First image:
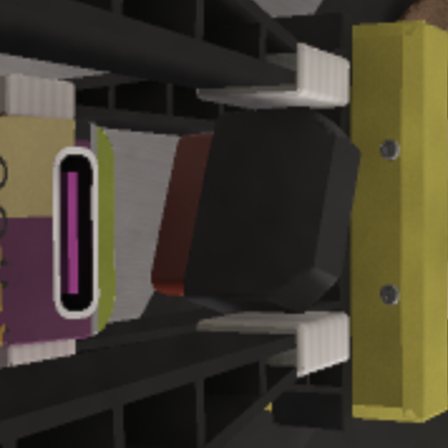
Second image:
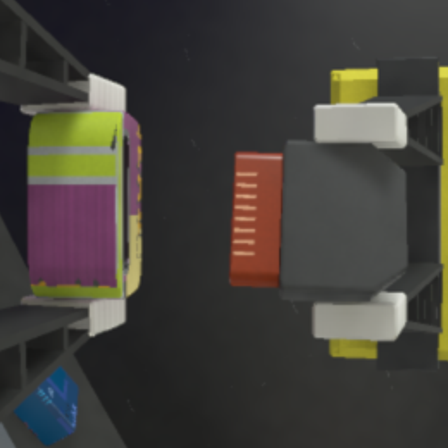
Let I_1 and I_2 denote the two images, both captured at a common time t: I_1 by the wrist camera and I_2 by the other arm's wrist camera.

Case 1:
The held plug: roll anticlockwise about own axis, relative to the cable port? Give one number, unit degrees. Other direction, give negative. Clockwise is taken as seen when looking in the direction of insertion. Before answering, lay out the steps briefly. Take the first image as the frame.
Across its leading end, its midline runs from (161, 293) to (192, 138)
Matched to the cable port, that would run from (179, 295) to (175, 133)
So it's rolled about 18° clockwise
Answer: -18
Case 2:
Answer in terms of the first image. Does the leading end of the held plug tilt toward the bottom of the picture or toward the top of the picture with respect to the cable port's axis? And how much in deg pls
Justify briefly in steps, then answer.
Leading end at (176, 214)
30 mm back along its center line: (337, 206)
If it were straight, that would be at (333, 214)
The difference has a component of 7.9 px toward the top of the picture
At about 7.68 px/mm, that's 7.9 / 7.68 = 1.0 mm
Its back end leans asin(1.0 / 30) = 2° that way, so its leading end points toward the bottom of the picture
Answer: Down, 2°
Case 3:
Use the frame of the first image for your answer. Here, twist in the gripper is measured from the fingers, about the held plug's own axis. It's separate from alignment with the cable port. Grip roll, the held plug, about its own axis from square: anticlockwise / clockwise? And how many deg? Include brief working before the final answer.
Across its leading end, its midline runs from (161, 293) to (192, 138)
Square in the fingers, that would run from (179, 295) to (175, 133)
So it's rolled about 18° clockwise
Answer: Clockwise, 18°
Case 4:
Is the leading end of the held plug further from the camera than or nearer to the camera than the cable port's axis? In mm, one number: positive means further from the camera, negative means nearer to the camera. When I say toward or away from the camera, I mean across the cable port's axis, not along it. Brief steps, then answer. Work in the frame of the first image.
The first image: leading end at (176, 214), cable port at (75, 232)
The second image: leading end at (232, 218), cable port at (125, 201)
Let g be the gap along the axis, d the offset away from the first image's camera, and s the offset downward in the first image
s ≈ -2.9 mm
In the first image it looks 15.0 mm out along the axis: 0.62 g + 0.79 d + 0.01 s = 15.0
In the second image it looks 18.7 mm out along the axis: 0.99 g - 0.16 d = 18.7
Solving: g = 19.5 mm, d = 3.7 mm
Answer: +3.7
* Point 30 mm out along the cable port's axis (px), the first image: (207, 235)
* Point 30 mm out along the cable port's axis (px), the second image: (290, 201)
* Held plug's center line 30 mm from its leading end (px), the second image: (402, 223)
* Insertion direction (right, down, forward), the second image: [-1.00, 0.00, 0.01]
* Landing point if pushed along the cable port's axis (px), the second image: (122, 217)
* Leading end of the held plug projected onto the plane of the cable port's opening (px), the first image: (94, 214)
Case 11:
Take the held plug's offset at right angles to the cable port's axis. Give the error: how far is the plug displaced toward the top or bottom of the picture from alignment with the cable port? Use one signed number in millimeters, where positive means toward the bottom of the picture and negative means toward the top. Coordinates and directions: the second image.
+2.9 mm
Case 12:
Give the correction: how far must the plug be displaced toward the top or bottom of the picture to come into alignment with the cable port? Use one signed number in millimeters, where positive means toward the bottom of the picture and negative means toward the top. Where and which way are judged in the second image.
-2.9 mm
